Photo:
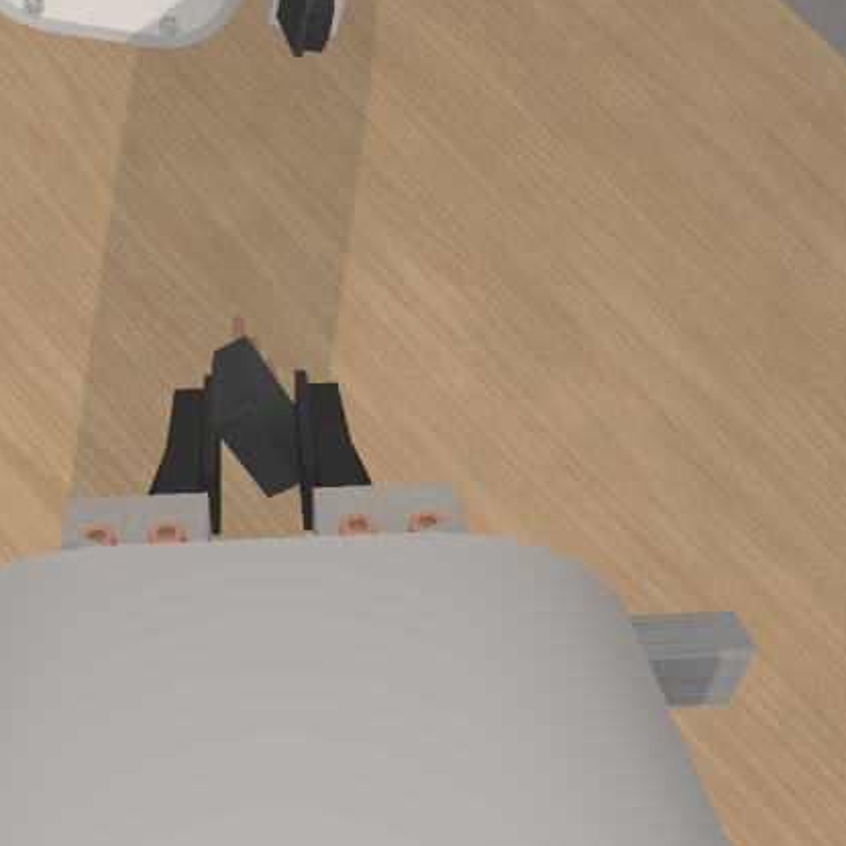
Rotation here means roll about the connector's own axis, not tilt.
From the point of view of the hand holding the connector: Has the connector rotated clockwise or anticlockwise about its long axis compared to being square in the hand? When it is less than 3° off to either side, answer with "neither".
Anticlockwise
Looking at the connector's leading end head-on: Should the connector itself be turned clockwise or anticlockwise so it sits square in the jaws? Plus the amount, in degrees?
Anticlockwise, 28.4°
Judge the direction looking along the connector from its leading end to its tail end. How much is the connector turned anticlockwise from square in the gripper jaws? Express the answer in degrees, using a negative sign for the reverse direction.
-28.4
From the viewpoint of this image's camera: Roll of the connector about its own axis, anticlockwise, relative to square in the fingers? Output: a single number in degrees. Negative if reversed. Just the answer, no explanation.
28.4
